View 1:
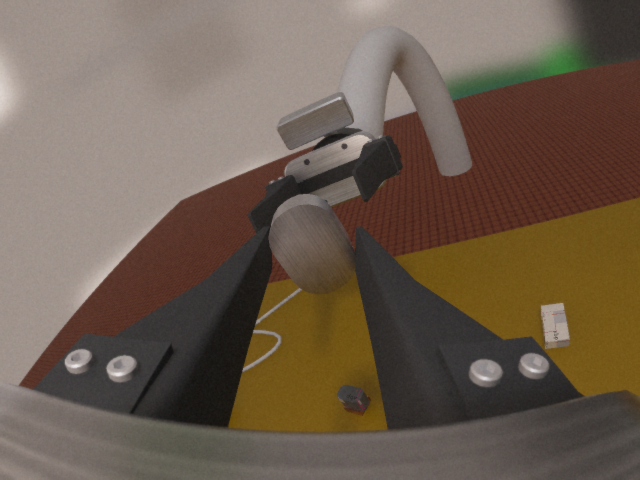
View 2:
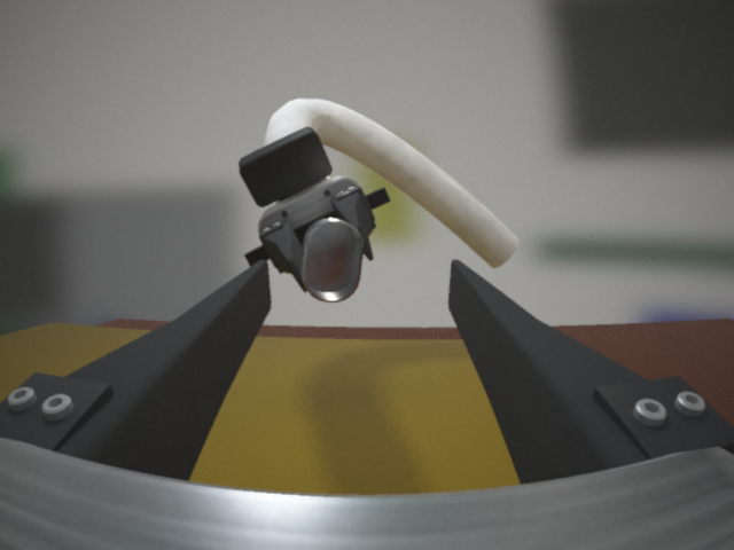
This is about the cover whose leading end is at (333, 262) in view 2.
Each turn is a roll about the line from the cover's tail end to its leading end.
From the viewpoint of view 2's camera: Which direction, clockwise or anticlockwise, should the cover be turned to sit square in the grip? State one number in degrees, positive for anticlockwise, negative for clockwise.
31.6

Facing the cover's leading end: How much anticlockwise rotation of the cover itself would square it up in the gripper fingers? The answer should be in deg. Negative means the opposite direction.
31.6
